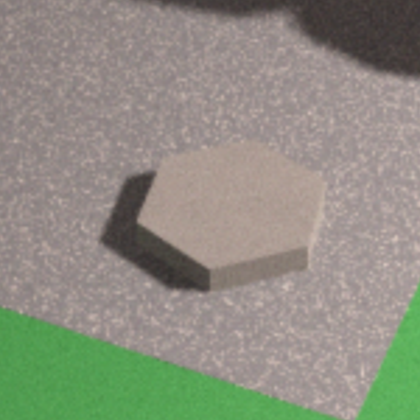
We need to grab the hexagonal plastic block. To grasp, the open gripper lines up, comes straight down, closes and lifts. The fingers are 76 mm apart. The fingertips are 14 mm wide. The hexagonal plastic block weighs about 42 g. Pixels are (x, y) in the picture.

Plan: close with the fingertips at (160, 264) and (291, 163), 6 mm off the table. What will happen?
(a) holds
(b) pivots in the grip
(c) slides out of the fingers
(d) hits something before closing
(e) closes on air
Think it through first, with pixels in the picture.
Way in: clear.
The fingers overlap it by 7 mm from their tips.
Width at the pads: 65 mm
Once gripped, the pads press on it head-on.
Weight: about 42 g
Center of mass: (233, 211), 2 mm horizontally from the middle of where it's gripped
The pads can hold that.
Answer: a
